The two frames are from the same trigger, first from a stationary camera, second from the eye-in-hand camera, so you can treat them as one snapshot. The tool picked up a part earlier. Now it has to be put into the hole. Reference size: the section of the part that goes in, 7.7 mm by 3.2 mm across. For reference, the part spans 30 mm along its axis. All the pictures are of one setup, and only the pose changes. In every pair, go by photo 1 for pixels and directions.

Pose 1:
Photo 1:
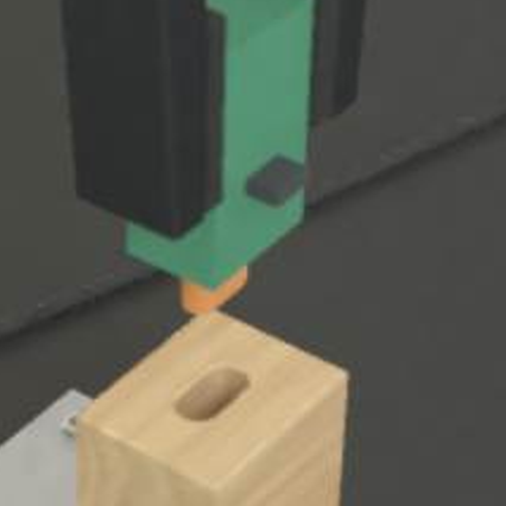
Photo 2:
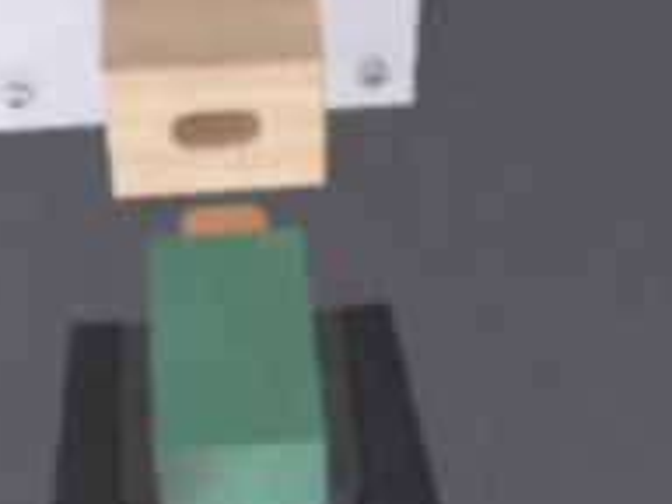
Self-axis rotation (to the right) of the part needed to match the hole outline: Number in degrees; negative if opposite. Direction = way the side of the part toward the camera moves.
0
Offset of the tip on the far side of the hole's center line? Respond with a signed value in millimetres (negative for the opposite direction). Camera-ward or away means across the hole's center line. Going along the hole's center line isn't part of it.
0.0
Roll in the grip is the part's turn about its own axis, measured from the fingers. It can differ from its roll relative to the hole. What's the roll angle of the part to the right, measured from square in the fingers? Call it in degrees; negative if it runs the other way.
0
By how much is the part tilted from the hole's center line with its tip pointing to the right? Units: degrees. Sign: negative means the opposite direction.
0
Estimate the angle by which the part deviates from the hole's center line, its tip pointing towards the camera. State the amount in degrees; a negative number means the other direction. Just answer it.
0
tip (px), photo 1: (213, 292)
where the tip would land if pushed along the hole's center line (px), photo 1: (211, 391)
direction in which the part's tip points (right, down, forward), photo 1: [0.08, 0.78, 0.61]

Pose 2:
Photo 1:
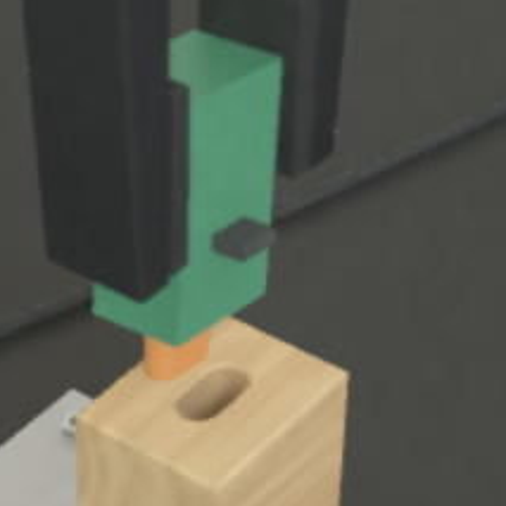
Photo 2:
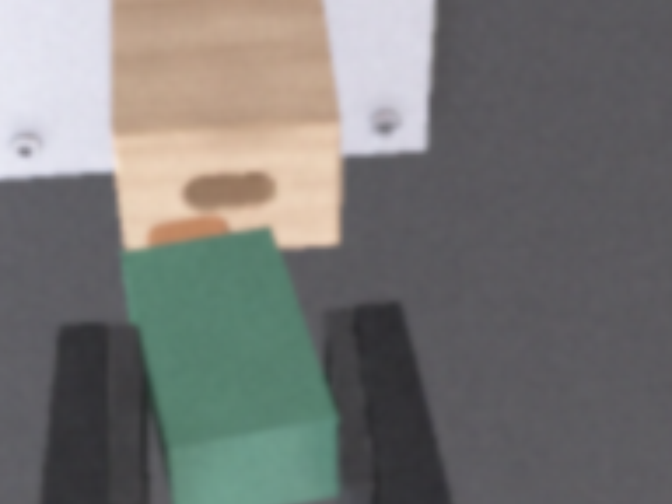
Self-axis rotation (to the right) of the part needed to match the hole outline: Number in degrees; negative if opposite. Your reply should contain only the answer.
0
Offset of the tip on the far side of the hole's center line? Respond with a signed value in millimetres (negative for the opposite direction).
-2.8
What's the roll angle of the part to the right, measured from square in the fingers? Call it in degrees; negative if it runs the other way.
0
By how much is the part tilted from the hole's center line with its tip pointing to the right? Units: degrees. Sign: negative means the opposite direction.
-2
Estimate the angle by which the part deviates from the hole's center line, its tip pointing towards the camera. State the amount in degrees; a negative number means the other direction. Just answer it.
9
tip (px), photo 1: (176, 363)
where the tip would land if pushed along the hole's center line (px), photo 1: (176, 410)
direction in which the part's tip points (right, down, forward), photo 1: [0.03, 0.87, 0.49]

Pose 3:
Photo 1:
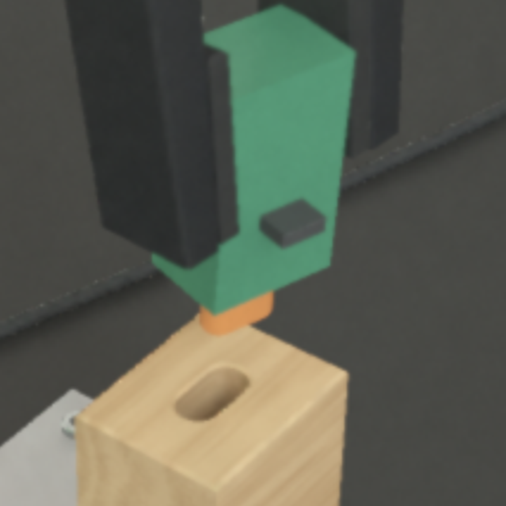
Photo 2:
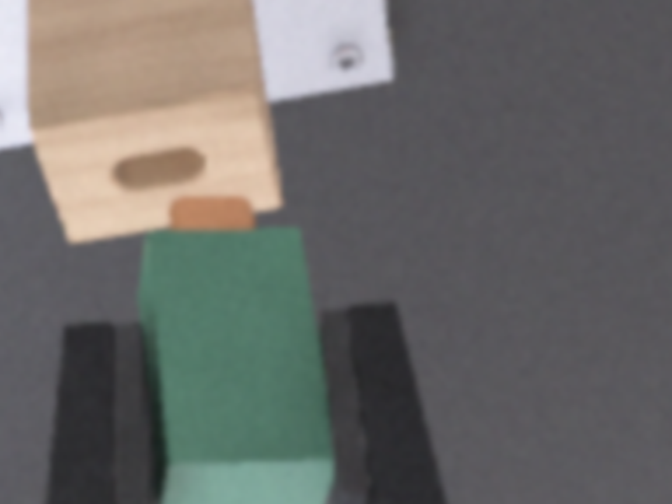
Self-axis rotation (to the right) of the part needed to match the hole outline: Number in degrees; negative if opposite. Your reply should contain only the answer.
16
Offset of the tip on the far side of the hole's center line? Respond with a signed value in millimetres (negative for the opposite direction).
3.9
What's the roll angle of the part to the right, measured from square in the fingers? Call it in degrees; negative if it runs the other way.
-9
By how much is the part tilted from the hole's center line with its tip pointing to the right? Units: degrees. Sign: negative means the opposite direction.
-2
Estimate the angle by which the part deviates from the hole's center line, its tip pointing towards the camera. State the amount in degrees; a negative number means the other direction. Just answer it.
-1
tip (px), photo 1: (235, 317)
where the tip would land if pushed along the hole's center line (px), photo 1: (234, 365)
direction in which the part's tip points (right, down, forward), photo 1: [0.04, 0.77, 0.63]

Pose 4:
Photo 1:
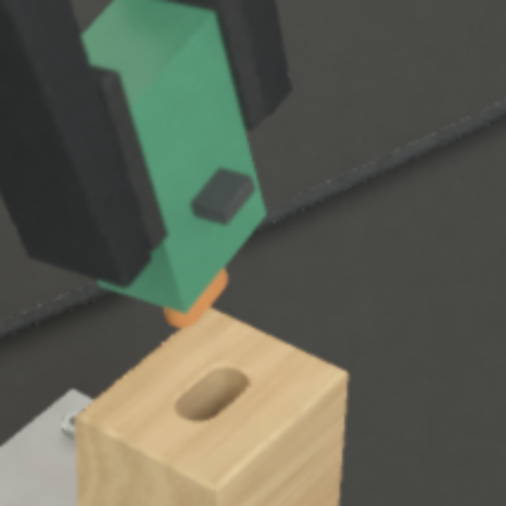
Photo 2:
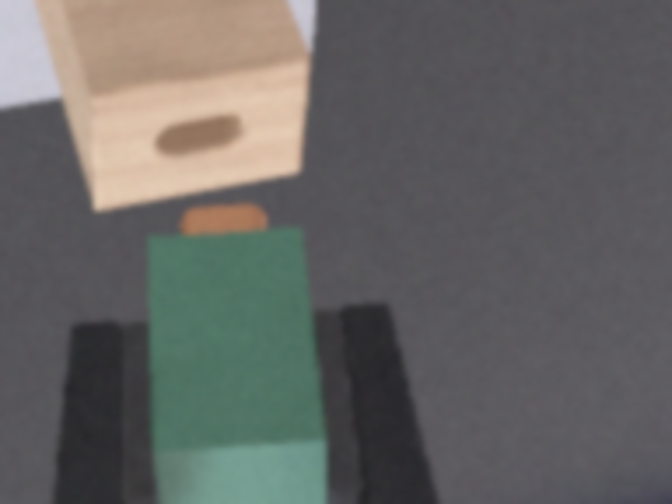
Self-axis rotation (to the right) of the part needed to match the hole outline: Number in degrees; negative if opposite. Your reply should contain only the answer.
-3
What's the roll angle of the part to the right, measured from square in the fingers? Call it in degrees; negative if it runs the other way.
0
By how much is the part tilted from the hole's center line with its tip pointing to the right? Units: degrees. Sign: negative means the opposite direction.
12
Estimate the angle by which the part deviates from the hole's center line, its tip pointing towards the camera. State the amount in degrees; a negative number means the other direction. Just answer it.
-7
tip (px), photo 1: (197, 299)
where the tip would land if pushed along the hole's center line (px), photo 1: (196, 391)
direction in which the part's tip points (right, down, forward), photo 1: [0.31, 0.69, 0.65]

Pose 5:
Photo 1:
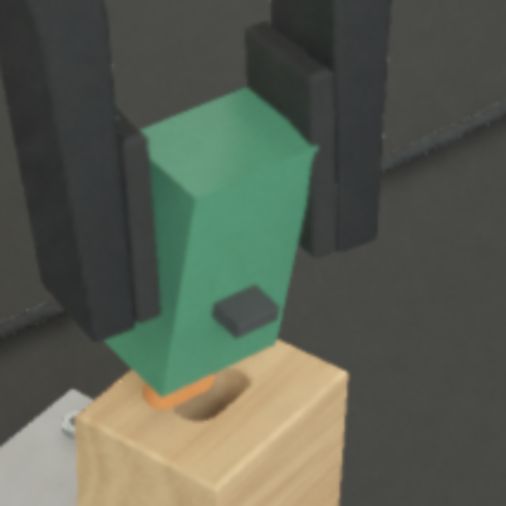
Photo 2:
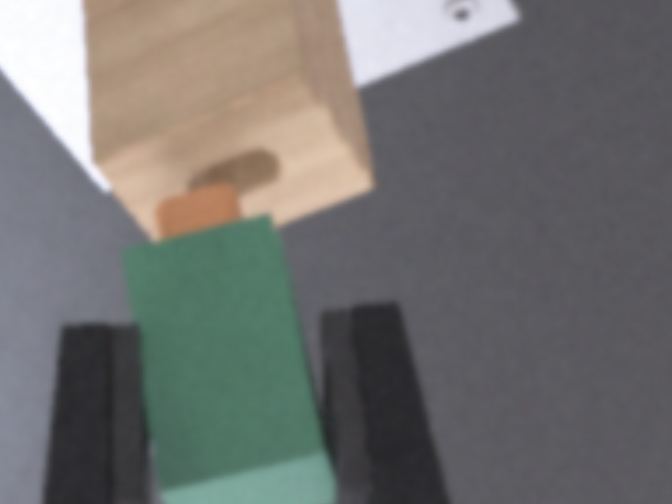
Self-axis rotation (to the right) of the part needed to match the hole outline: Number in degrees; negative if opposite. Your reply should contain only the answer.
14
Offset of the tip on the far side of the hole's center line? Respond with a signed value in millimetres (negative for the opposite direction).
-2.1
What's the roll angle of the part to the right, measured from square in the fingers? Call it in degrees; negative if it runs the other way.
10
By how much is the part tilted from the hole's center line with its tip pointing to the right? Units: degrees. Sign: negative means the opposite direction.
-7
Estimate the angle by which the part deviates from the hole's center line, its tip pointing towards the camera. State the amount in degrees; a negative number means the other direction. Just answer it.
-4
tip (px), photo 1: (178, 389)
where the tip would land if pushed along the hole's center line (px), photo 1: (177, 405)
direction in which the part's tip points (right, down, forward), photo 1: [-0.03, 0.73, 0.68]
